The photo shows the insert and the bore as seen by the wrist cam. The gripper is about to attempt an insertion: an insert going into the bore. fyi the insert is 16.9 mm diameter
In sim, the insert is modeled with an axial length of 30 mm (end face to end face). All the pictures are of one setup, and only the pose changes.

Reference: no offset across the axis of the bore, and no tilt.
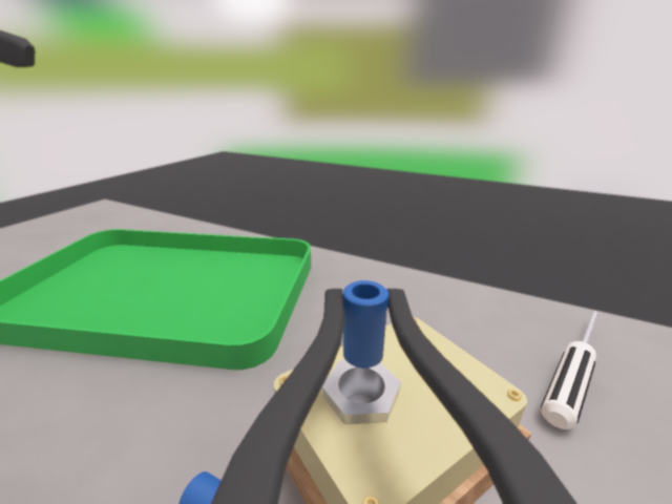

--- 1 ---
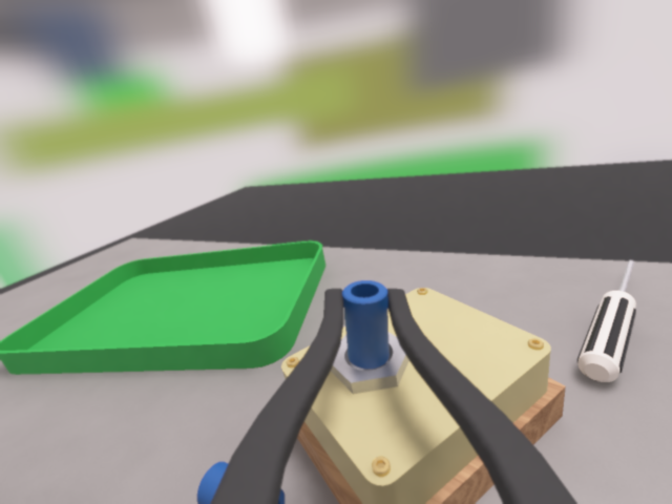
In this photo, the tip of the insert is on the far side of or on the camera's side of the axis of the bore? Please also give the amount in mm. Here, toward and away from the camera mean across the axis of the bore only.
2.1 mm to the camera's side

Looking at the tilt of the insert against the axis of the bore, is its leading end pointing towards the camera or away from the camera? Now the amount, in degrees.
1° away

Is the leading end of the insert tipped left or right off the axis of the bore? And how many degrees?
5° left
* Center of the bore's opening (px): (368, 353)
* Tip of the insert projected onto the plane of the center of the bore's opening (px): (368, 356)

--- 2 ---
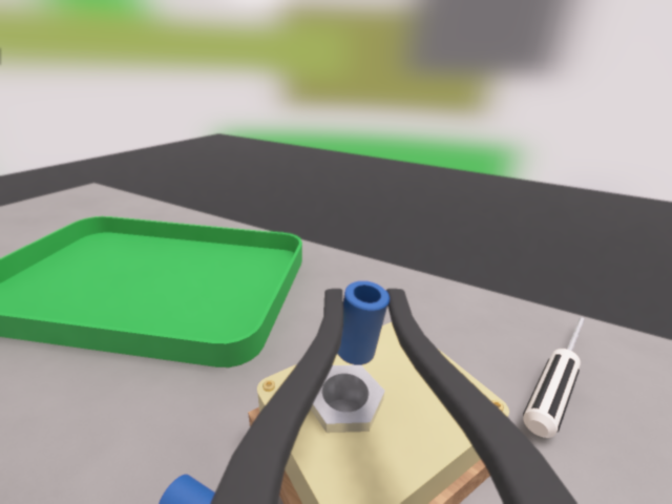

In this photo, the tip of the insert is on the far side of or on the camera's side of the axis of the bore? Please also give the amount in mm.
5.8 mm to the far side

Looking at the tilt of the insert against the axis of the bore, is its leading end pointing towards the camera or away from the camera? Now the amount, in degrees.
4° away

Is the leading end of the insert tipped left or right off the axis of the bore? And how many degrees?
5° left
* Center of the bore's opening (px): (345, 391)
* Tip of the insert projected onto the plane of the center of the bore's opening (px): (352, 381)

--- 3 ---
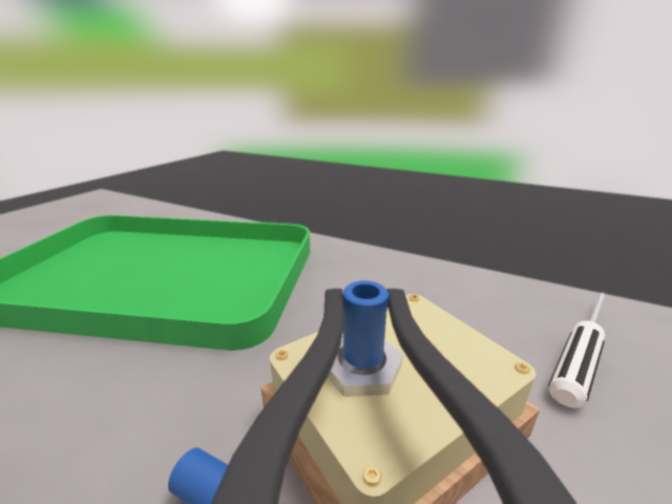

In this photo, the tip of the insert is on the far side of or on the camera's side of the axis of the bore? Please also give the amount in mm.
0.4 mm to the far side

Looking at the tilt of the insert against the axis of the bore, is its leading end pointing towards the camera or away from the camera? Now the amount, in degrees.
0°

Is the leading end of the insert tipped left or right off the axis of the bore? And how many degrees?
0°
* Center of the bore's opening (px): (362, 356)
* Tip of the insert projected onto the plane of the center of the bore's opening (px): (363, 355)

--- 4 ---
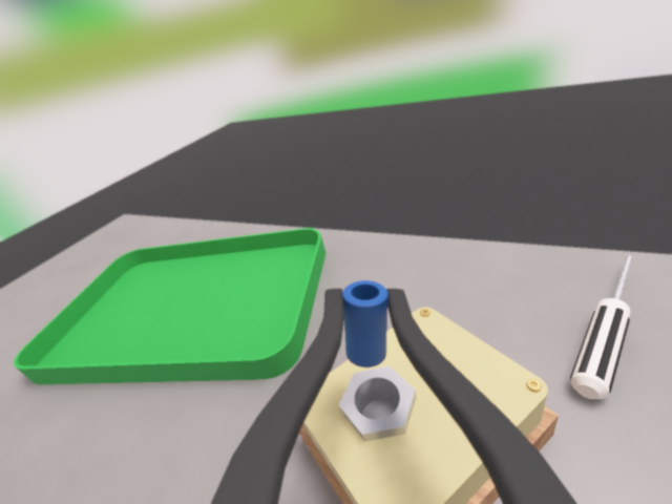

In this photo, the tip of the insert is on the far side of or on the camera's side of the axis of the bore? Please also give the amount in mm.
4.8 mm to the far side

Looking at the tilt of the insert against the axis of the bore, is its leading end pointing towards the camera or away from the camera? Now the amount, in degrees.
5° towards

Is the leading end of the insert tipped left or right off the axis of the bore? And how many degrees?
10° left
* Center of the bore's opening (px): (376, 397)
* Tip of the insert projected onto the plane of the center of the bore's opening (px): (375, 387)

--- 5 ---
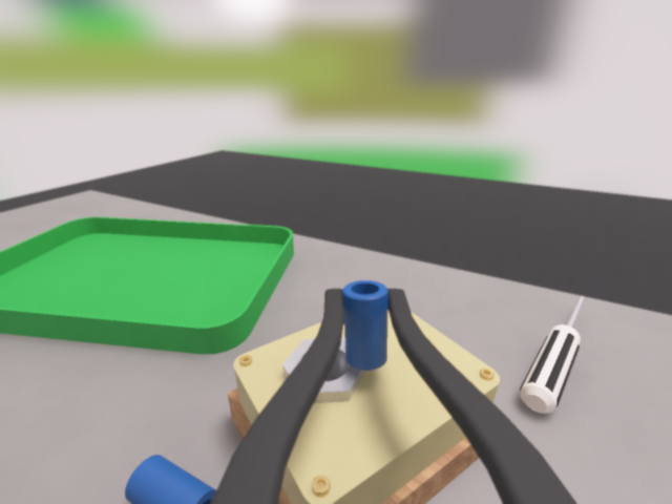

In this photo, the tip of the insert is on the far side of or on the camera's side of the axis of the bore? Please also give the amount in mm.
0.4 mm to the camera's side

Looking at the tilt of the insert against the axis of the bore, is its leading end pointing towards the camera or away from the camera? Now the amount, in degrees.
8° towards

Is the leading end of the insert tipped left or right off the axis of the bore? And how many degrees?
3° right
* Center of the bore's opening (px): (324, 362)
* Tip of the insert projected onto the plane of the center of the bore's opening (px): (366, 364)

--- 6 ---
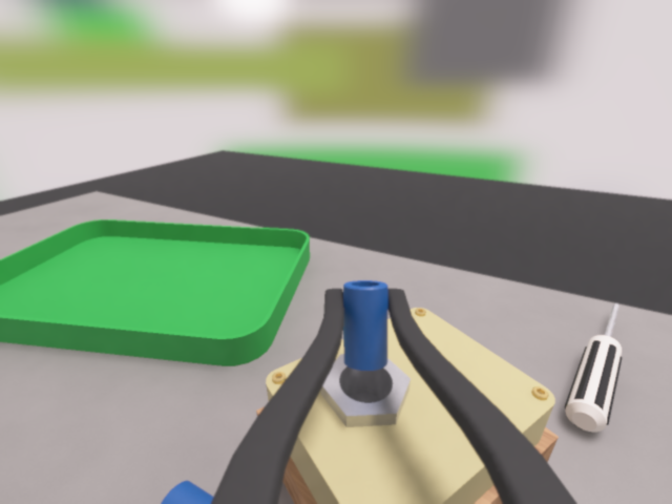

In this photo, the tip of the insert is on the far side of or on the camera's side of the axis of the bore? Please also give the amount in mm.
4.5 mm to the far side

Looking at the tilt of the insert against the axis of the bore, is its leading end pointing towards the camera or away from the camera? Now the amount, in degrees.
21° towards

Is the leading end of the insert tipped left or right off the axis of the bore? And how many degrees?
3° right
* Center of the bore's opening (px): (365, 380)
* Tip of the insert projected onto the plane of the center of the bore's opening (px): (365, 371)

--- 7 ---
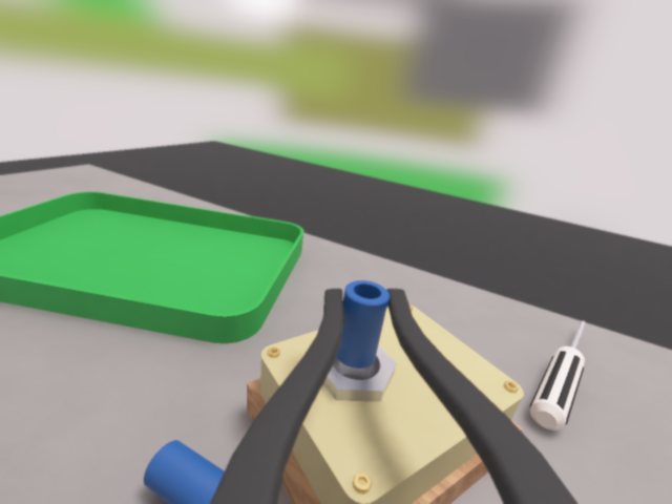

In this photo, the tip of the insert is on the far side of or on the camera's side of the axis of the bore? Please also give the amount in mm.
1.6 mm to the far side

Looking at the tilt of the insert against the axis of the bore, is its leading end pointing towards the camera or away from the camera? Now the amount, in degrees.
0°

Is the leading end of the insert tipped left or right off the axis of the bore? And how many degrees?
0°
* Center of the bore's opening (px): (355, 361)
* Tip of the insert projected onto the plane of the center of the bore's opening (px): (354, 358)
